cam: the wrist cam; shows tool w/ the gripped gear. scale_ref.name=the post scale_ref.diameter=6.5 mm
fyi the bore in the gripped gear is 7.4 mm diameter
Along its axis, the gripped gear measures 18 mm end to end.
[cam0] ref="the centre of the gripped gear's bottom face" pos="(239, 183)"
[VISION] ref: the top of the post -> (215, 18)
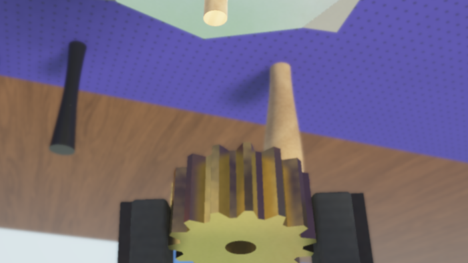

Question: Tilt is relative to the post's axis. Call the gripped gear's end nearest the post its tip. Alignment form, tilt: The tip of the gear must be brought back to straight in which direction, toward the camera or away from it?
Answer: The tip must be brought back 12.3° toward the camera.
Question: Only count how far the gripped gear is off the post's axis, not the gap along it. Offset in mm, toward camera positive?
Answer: -8.7 mm
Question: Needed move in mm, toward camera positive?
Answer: 8.7 mm
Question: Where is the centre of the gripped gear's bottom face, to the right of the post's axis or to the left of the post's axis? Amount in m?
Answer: Right, 0.0073 m
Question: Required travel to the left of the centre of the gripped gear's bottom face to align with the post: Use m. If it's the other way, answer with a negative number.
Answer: 0.0073
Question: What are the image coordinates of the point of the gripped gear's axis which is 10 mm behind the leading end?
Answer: (240, 217)
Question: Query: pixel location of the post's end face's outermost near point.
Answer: (215, 10)
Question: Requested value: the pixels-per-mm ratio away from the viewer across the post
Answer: 2.4
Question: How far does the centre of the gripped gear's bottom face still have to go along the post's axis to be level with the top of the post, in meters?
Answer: 0.0457 m
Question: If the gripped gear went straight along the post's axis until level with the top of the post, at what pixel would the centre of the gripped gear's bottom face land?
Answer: (240, 37)
